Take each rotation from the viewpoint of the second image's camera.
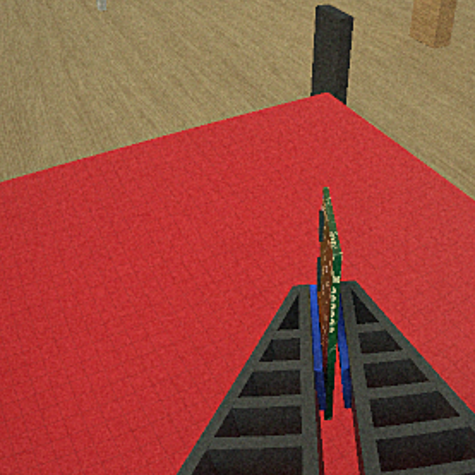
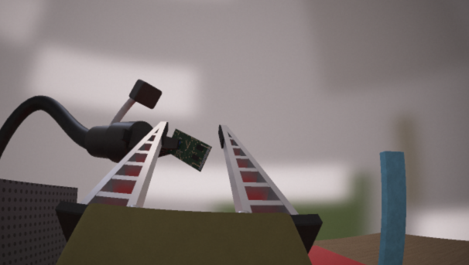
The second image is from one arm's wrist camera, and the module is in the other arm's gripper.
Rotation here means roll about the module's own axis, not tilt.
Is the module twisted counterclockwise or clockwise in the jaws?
Counterclockwise
